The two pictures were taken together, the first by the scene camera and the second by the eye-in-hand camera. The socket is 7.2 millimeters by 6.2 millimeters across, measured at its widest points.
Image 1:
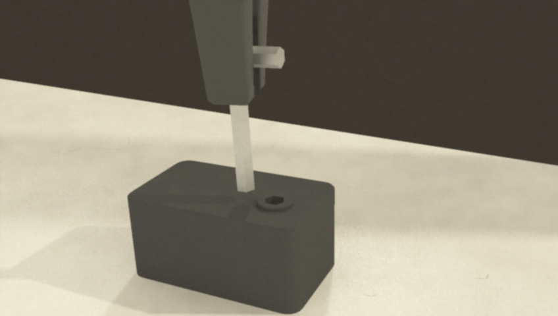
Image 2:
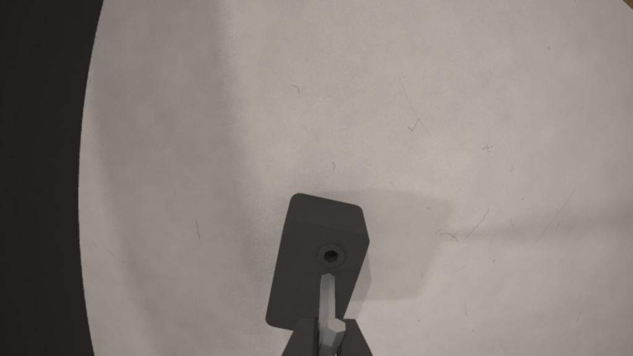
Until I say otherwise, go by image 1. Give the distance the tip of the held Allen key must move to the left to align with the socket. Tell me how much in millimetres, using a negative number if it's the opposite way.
-9.4
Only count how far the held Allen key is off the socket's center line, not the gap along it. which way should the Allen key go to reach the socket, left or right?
right
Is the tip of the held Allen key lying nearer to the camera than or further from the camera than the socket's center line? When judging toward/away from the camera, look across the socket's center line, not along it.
Further
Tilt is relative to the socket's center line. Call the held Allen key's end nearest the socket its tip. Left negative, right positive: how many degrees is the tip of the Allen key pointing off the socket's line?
2°
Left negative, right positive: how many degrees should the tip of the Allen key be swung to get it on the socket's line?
-2°
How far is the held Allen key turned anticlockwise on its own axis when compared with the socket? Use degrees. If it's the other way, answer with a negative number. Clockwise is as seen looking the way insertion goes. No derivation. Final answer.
+1
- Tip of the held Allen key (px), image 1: (246, 189)
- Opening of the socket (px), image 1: (274, 200)
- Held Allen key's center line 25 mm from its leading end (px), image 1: (239, 117)
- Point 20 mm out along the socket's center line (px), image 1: (272, 143)
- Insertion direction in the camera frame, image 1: [0.03, 0.93, 0.37]
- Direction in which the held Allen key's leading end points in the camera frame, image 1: [0.06, 0.94, 0.34]
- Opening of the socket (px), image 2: (331, 256)
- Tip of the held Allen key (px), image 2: (327, 278)
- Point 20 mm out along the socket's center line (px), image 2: (331, 283)
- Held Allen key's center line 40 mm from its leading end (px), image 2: (326, 344)
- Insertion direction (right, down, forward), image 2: [0.01, -0.32, 0.95]
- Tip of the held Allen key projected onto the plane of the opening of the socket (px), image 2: (327, 275)
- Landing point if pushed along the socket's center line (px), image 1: (246, 196)
